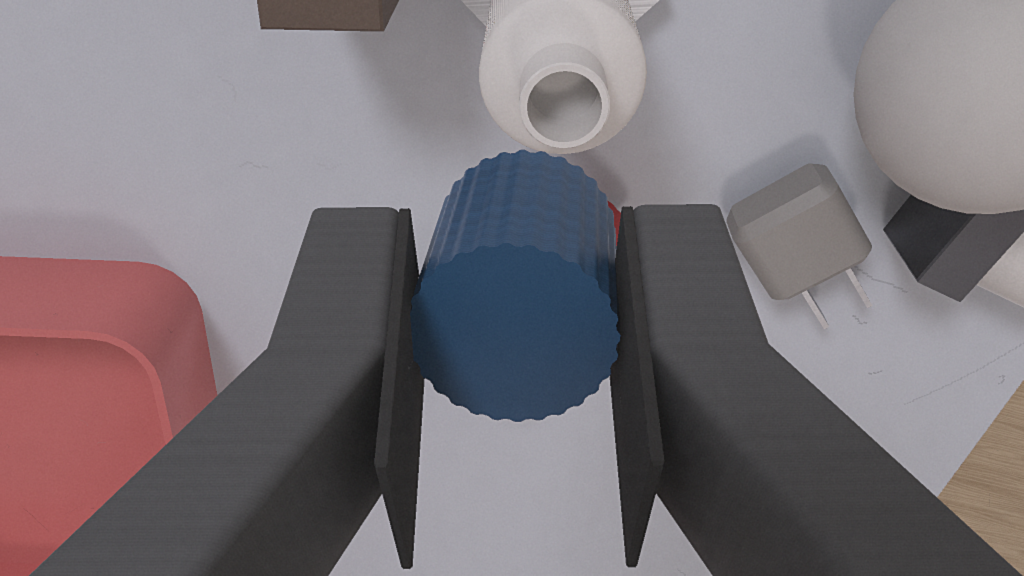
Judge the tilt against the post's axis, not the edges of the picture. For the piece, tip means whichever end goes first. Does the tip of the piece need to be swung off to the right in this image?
No.

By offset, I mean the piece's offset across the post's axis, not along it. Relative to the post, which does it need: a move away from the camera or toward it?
toward

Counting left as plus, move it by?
-5.6 mm

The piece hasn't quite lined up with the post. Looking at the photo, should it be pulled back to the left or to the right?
It should be pulled back to the right.

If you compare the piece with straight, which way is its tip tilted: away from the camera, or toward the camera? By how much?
Away from the camera, 2 degrees

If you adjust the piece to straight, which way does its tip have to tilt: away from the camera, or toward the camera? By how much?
Toward the camera, 2 degrees
